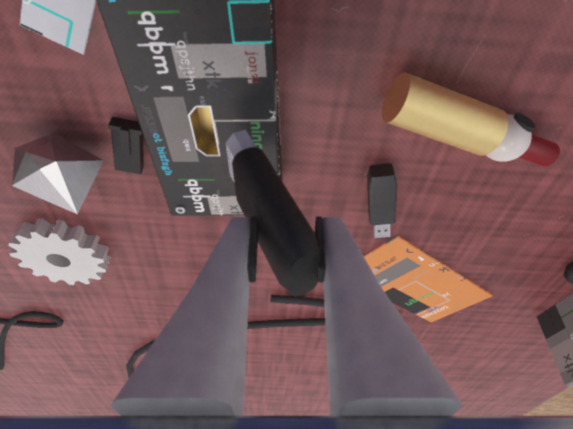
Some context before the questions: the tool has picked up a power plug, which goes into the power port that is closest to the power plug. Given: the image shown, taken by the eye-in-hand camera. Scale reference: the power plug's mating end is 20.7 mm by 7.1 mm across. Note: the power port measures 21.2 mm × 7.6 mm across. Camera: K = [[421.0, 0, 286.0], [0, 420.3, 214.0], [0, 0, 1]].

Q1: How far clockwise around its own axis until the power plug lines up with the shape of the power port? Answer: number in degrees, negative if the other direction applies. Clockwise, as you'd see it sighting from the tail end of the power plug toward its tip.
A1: -1.5
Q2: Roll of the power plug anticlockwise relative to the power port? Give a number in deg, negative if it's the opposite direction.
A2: -1.5
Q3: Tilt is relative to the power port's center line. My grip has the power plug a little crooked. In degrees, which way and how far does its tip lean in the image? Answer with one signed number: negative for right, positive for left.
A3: 24.7°
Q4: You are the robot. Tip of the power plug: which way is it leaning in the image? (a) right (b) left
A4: b
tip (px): (237,156)
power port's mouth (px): (204,132)
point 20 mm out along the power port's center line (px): (195,169)
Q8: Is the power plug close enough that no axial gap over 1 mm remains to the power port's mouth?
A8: no
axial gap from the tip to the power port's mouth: 13 mm
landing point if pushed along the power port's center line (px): (240,132)
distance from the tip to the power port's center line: 13 mm
